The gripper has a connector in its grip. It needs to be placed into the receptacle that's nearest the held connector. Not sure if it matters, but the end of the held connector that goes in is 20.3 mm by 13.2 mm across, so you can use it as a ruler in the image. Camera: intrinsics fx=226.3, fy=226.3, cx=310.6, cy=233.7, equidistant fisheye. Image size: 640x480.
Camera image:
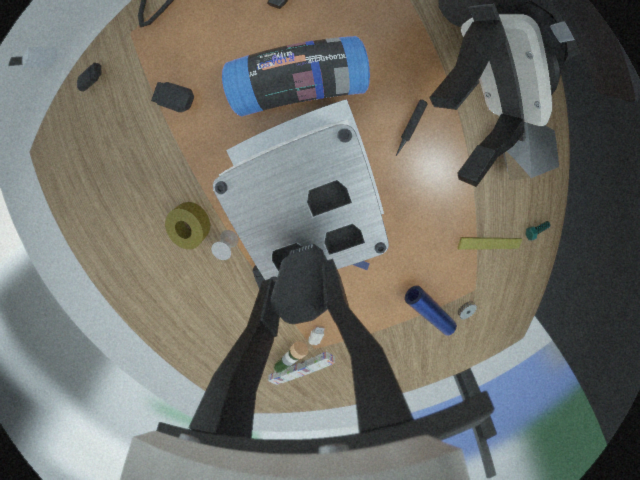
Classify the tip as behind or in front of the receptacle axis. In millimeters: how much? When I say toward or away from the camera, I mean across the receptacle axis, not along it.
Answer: in front, 2 mm

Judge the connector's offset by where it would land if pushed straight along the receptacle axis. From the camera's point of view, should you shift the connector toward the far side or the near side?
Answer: The far side

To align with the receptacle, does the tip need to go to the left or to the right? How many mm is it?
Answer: left, 9 mm

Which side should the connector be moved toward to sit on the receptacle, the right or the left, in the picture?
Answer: left

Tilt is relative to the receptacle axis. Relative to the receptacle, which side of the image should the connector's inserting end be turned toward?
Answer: Left

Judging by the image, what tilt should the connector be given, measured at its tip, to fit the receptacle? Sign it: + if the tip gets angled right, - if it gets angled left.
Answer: -3°
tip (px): (306, 256)
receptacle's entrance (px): (289, 256)
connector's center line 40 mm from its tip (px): (298, 309)
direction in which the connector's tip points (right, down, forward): [0.06, -0.46, 0.89]
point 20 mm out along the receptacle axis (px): (285, 279)
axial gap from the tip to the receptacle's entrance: 1 mm
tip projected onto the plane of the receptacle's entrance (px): (306, 256)
